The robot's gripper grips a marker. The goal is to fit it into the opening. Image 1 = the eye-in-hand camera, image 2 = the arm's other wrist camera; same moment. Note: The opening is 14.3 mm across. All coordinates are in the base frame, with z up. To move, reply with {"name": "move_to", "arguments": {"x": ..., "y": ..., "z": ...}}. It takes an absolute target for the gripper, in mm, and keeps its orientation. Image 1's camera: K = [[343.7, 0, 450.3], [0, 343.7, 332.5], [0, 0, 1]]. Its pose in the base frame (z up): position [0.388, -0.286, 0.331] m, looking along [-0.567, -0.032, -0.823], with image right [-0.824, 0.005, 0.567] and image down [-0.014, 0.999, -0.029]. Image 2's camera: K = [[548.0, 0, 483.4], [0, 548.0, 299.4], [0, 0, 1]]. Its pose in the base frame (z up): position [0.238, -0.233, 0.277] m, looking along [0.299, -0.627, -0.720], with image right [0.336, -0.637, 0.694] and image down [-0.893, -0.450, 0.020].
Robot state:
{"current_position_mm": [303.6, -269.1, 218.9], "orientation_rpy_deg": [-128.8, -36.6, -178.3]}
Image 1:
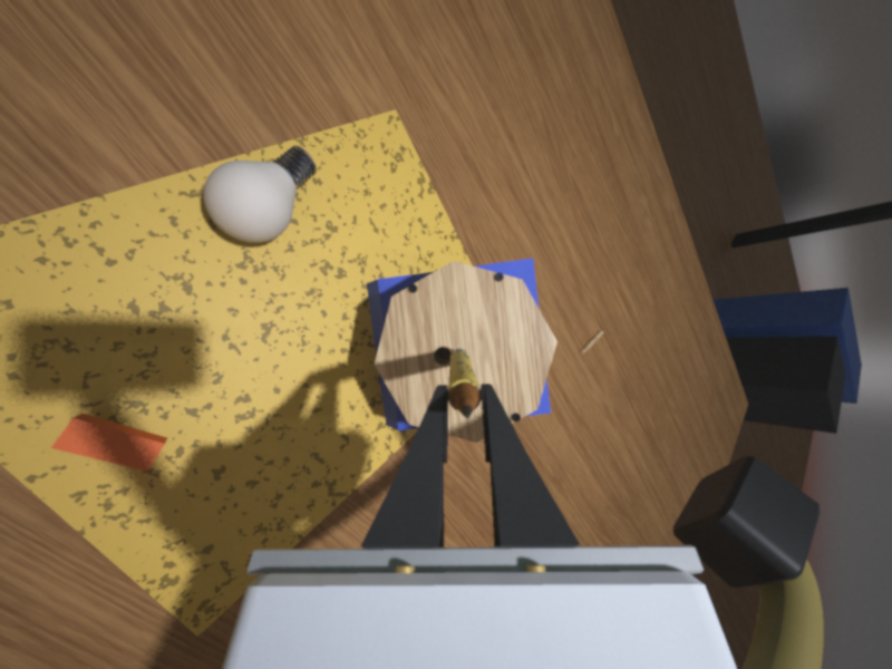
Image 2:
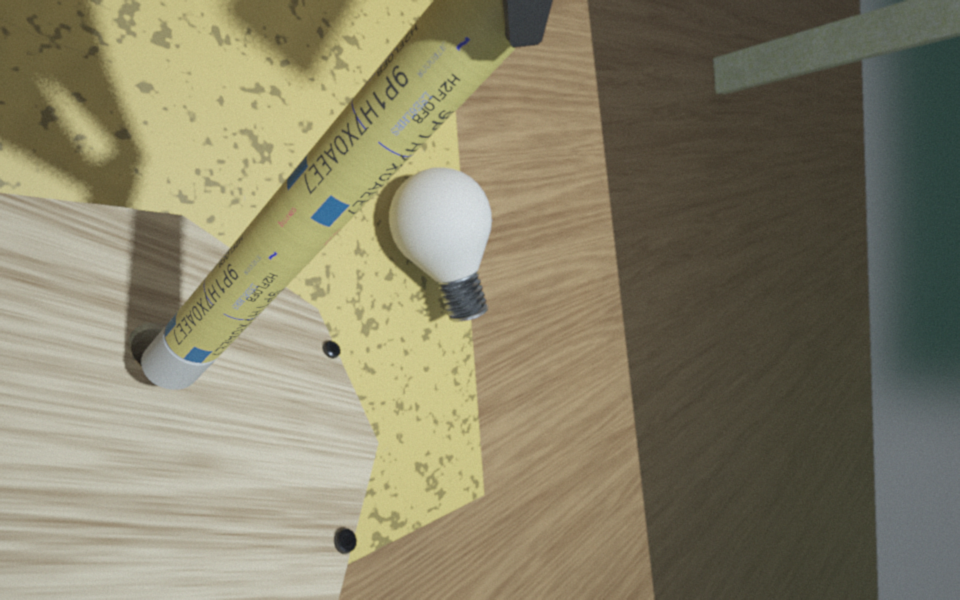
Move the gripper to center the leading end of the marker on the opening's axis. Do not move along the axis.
{"name": "move_to", "arguments": {"x": 314.2, "y": -268.7, "z": 211.0}}
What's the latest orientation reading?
[-128.8, -36.6, -178.3]
